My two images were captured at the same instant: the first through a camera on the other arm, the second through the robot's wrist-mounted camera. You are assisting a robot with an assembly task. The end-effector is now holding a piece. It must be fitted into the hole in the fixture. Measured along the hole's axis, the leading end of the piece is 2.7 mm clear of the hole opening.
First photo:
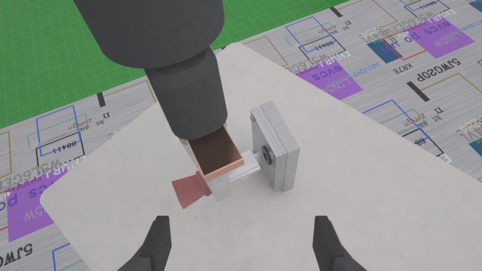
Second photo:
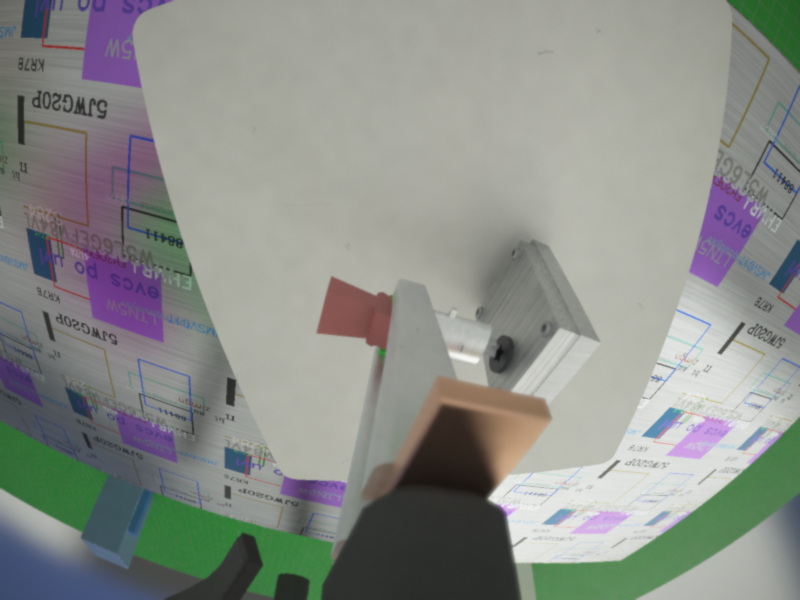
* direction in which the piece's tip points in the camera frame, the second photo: [0.95, 0.26, 0.16]
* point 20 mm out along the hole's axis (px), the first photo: [242, 164]
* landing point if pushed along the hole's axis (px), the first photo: [264, 155]
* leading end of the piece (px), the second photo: [494, 348]
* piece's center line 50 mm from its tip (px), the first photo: [205, 182]
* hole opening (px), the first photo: [265, 155]
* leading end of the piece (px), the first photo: [261, 156]
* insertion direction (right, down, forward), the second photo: [0.93, 0.31, 0.19]
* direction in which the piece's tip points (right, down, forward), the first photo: [0.90, -0.40, 0.19]

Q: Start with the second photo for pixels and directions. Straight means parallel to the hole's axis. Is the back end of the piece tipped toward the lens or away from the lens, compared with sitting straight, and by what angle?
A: Away from the lens, 2°

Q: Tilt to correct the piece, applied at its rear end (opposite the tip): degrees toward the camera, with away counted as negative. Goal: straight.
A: 2°
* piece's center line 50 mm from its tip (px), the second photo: [380, 319]
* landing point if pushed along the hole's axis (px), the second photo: [500, 350]
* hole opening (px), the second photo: [498, 353]

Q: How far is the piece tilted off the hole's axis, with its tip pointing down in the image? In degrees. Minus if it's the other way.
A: -3

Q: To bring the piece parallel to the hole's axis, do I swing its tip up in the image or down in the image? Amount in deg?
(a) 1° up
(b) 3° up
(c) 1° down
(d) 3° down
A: d

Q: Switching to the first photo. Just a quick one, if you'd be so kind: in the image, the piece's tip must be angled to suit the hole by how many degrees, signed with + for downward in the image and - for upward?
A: +4°

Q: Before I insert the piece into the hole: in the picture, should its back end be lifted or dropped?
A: Lifted
